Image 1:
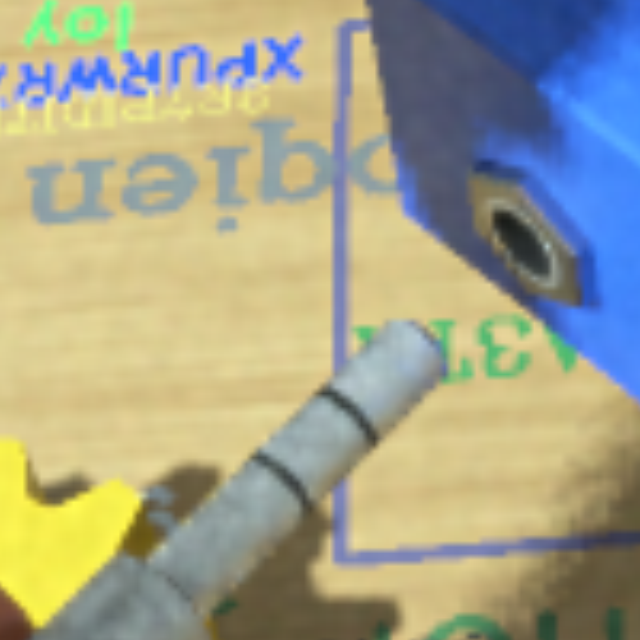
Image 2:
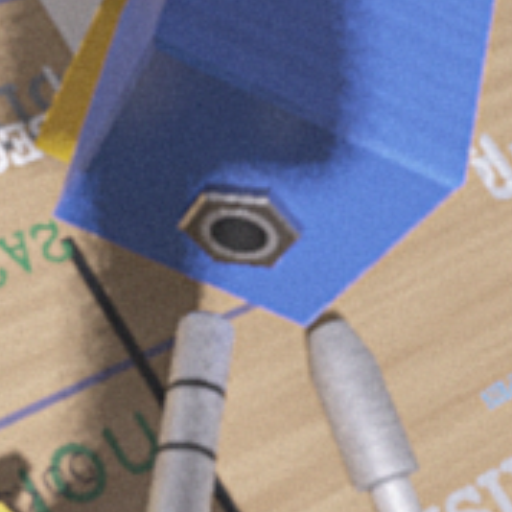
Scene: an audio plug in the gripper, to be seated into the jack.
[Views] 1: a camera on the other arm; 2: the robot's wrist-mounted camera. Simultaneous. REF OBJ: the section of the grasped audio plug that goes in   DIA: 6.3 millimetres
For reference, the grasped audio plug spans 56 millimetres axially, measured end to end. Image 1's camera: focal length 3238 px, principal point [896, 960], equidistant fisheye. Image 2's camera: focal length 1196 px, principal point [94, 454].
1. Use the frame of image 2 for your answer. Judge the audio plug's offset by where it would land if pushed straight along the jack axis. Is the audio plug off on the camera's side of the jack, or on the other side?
the other side
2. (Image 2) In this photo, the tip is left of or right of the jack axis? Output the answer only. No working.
Left
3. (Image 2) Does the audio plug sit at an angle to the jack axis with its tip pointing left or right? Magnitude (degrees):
Left, 5.2°
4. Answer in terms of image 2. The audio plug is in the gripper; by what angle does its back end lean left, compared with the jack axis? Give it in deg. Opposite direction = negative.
-5.2
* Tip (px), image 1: [425, 341]
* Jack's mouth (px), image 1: [522, 242]
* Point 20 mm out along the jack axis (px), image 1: [333, 395]
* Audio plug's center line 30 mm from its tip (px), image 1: [162, 603]
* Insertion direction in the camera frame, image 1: [0.68, -0.66, 0.32]
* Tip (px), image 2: [207, 321]
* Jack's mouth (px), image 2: [239, 234]
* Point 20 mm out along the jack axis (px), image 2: [200, 383]
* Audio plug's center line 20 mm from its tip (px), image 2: [182, 483]
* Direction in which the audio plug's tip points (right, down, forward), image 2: [0.17, -0.90, 0.40]
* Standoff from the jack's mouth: 11 mm
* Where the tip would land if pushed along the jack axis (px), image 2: [227, 245]
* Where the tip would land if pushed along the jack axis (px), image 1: [523, 262]
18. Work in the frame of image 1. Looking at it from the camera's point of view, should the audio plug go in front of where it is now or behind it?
front
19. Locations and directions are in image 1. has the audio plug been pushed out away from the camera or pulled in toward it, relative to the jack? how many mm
pushed out away from the camera, 2 mm
